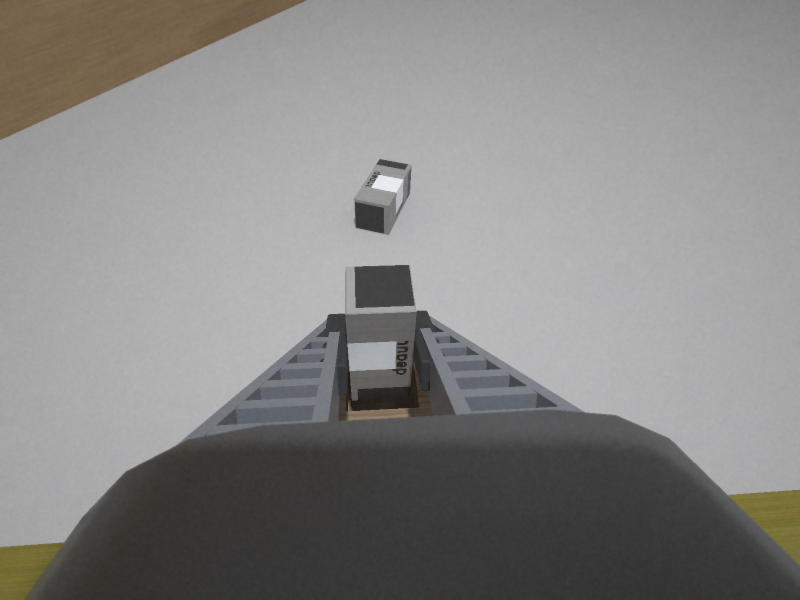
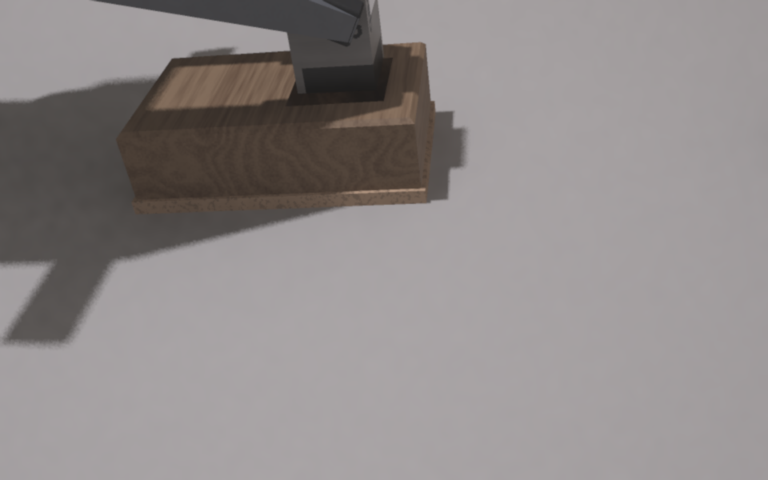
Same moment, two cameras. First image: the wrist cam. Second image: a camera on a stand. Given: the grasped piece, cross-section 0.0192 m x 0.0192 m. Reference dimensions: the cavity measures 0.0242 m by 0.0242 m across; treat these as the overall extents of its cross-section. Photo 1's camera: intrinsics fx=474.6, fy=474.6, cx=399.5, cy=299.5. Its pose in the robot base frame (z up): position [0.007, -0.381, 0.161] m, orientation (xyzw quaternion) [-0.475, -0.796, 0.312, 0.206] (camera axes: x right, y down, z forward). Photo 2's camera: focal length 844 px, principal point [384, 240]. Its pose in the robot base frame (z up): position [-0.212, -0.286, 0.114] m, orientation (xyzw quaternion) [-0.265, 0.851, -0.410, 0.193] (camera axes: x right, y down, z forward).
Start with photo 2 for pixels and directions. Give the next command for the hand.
It's lined up and straight, so guide it straight in.
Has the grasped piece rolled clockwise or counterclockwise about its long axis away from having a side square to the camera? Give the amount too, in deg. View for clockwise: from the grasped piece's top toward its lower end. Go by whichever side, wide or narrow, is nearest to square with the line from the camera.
11° clockwise
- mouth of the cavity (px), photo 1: [381, 379]
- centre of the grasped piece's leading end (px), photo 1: [379, 375]
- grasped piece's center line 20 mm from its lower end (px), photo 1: [379, 338]
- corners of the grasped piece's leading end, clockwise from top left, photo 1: [351, 354], [404, 352], [409, 397], [351, 401]
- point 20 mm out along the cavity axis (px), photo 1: [381, 342]
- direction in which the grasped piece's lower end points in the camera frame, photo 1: [-0.03, 0.70, 0.72]
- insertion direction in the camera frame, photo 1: [-0.03, 0.69, 0.72]
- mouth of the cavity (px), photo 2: [340, 81]
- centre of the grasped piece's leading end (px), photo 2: [342, 75]
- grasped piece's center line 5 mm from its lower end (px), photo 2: [339, 56]
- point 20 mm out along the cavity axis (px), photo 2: [329, 4]
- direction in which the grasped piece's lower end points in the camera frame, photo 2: [0.10, 0.80, 0.59]
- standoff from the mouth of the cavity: 1.4 mm
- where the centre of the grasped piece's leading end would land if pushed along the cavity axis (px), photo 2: [343, 80]
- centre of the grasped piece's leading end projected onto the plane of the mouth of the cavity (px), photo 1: [379, 377]
